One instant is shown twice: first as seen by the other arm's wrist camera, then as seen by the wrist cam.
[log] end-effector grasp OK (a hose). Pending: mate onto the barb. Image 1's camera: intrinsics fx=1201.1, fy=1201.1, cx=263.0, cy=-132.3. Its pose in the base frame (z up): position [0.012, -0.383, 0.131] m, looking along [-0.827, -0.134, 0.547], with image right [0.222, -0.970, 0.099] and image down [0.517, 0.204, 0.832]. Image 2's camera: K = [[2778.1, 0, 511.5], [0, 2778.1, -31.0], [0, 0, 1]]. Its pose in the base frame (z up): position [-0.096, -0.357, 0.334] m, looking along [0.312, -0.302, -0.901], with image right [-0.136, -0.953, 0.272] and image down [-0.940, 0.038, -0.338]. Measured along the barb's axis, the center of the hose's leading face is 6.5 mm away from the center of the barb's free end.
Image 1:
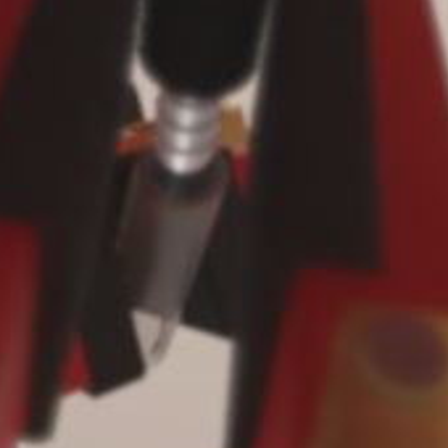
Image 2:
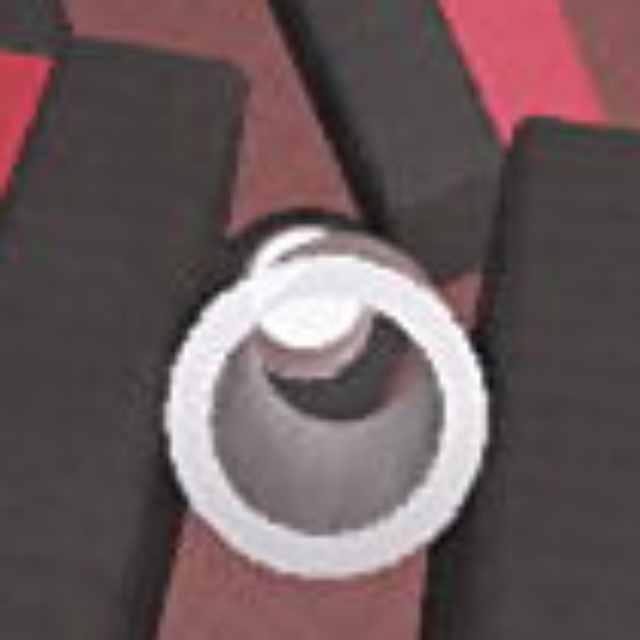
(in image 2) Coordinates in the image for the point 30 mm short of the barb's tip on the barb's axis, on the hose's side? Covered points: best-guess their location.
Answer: (308, 204)
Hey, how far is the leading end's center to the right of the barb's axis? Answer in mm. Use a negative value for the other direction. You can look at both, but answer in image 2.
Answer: 1.4
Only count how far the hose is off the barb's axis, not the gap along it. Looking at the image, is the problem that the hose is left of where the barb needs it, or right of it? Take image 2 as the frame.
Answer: It's right of it.
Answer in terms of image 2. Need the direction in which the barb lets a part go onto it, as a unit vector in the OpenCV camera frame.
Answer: [-0.07, 0.21, 0.97]
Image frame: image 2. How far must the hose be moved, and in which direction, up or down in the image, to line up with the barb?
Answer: 2.9 mm up
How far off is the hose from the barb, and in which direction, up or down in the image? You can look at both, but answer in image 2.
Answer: 2.9 mm down
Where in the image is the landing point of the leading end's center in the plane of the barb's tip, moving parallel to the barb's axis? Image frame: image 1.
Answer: (189, 124)
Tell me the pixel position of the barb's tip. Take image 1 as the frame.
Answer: (183, 149)
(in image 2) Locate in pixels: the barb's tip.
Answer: (306, 289)
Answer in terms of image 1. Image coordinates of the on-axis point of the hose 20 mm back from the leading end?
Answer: (154, 263)
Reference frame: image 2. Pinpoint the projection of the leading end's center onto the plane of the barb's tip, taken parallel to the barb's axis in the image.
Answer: (338, 353)
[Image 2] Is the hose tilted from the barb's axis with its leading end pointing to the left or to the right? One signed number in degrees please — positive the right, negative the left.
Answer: 1.2
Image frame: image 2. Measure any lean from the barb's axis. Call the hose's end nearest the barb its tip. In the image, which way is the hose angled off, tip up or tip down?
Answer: Tip up
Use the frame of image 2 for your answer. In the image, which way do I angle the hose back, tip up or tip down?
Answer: Tip down
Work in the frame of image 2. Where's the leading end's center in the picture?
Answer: (340, 342)
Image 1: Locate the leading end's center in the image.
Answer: (182, 167)
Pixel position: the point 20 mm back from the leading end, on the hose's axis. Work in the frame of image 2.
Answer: (334, 374)
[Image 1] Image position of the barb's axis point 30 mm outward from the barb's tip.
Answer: (156, 328)
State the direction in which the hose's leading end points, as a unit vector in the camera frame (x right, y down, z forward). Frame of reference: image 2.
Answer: [-0.05, 0.08, 1.00]
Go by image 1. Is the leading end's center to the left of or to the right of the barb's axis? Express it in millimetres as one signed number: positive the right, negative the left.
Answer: 0.2
